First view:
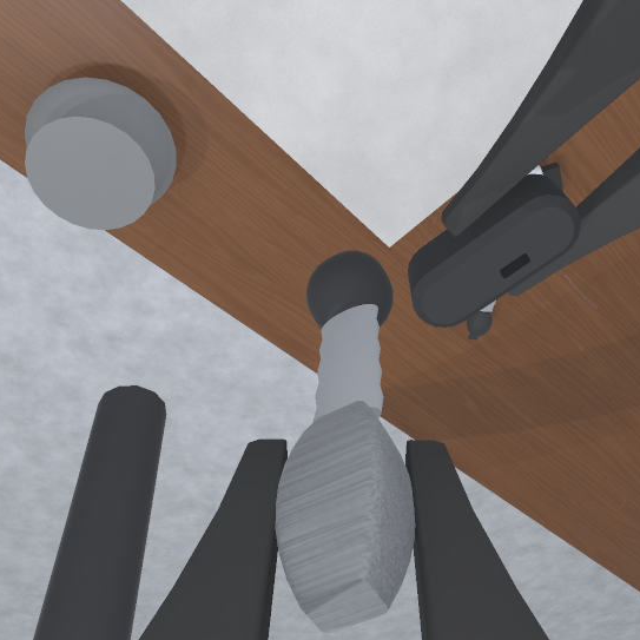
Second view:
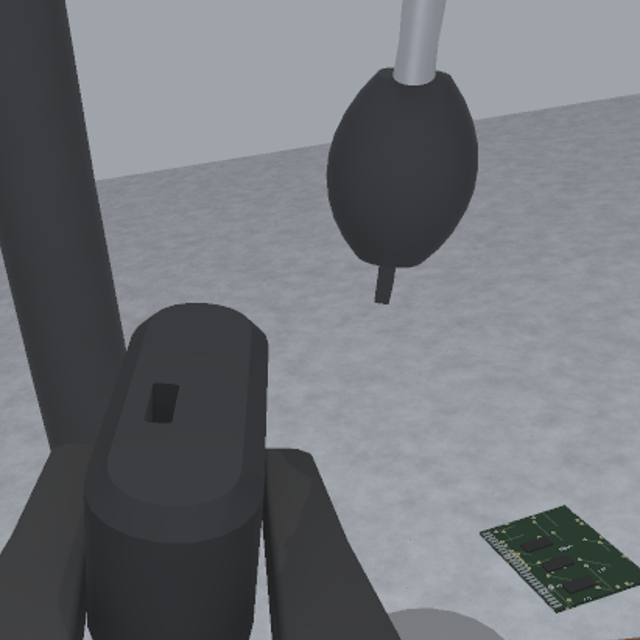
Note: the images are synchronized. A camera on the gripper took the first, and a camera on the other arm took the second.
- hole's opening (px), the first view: (514, 266)
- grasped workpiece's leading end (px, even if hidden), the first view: (350, 263)
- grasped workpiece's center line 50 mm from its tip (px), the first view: (347, 406)
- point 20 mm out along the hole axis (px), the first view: (536, 311)
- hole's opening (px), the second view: (162, 402)
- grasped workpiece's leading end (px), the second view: (383, 293)
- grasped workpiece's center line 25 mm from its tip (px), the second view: (415, 68)
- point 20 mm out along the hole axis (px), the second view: (166, 186)
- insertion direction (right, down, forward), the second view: [-0.03, 0.90, 0.44]
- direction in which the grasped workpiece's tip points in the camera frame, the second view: [-0.03, 0.90, 0.44]
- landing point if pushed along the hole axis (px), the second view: (383, 296)
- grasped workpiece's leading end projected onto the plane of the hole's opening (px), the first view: (350, 262)
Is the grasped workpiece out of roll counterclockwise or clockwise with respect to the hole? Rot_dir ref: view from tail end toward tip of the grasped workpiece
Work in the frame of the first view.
clockwise
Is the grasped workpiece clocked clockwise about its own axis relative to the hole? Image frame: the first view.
yes
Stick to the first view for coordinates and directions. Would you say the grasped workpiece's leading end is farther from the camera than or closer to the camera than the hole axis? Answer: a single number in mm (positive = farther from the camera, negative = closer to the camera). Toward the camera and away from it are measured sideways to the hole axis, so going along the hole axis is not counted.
-10
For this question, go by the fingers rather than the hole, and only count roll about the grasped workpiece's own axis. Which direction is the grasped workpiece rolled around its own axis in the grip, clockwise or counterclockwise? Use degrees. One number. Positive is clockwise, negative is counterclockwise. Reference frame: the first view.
-29
